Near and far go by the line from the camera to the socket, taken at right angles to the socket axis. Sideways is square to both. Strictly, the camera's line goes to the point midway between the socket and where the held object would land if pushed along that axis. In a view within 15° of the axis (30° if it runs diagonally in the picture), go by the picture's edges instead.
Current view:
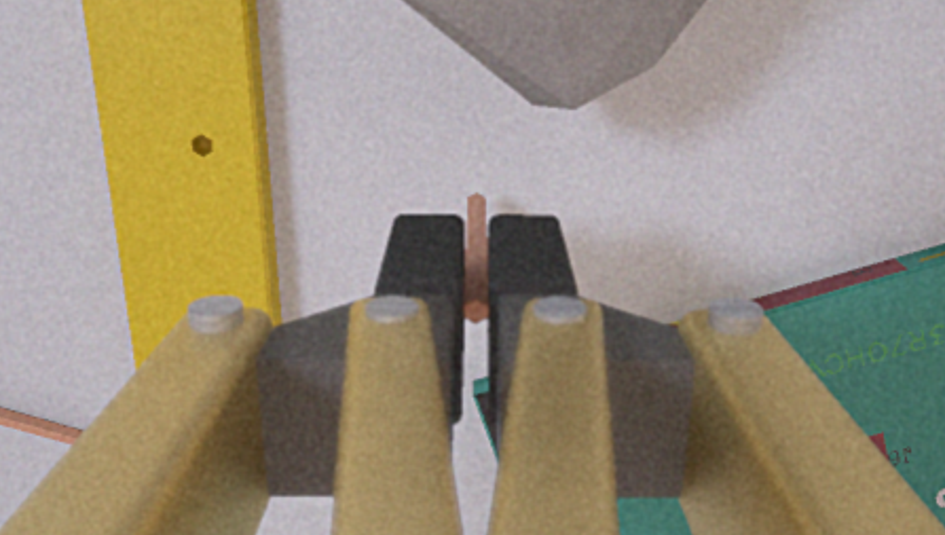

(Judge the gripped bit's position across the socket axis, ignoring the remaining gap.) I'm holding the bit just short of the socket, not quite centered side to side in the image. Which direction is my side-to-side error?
Rightward.
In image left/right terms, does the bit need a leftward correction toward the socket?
Yes
